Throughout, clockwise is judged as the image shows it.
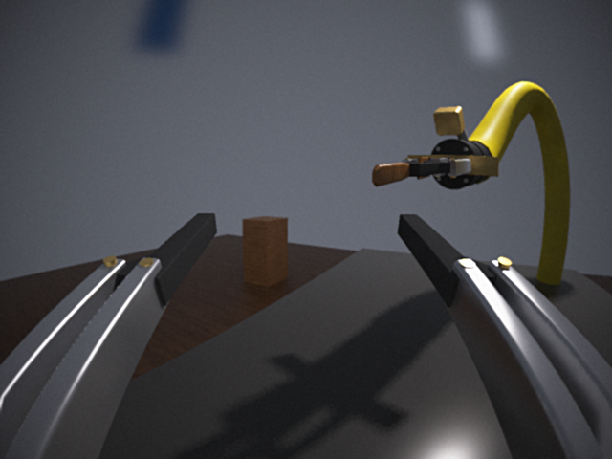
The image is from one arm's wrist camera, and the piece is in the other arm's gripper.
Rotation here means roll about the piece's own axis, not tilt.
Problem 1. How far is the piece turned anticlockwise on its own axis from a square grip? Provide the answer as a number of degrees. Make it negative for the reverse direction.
-5
